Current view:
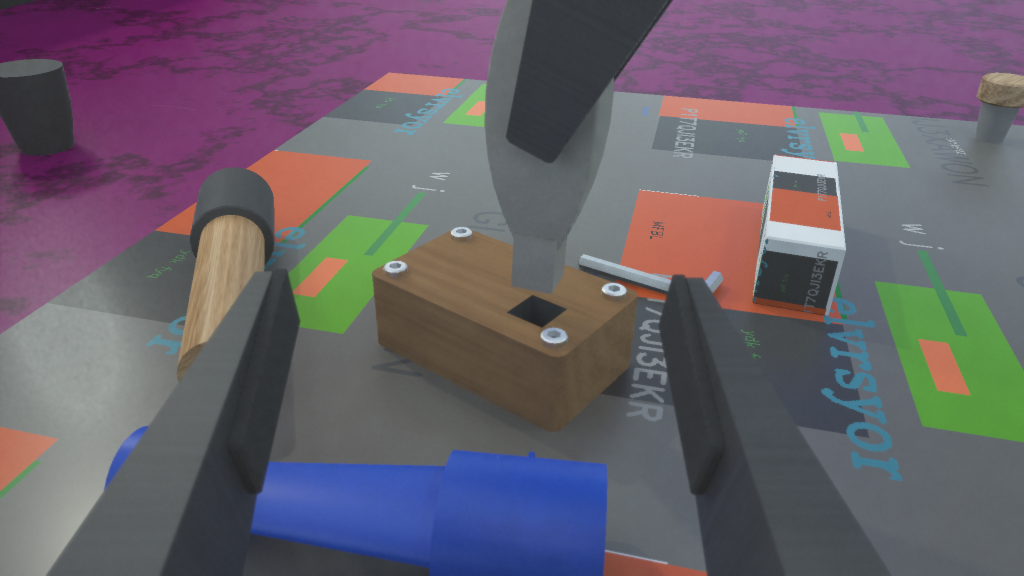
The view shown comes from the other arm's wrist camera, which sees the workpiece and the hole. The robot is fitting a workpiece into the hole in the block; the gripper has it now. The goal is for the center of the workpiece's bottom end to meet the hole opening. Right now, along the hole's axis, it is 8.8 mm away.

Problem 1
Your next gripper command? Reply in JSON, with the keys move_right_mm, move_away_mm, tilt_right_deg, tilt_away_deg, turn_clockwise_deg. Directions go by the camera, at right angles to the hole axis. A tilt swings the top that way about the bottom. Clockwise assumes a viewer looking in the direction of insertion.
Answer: {"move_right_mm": 0.1, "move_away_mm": 0.1, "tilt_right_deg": -2, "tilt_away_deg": -1, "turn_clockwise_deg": 19}
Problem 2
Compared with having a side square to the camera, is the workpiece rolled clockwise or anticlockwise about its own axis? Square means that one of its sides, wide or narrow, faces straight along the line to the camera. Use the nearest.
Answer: clockwise
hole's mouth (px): (537, 310)
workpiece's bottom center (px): (537, 281)
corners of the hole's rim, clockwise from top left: (506, 312), (532, 294), (567, 309), (542, 327)
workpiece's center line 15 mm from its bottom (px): (541, 226)
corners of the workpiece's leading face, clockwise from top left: (525, 268), (562, 276), (551, 294), (512, 286)
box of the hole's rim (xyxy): [506, 294, 567, 327]
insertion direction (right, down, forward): [-0.01, 0.86, 0.51]
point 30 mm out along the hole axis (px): (541, 203)
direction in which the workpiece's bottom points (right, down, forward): [-0.04, 0.87, 0.49]
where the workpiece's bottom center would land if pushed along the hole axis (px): (536, 310)
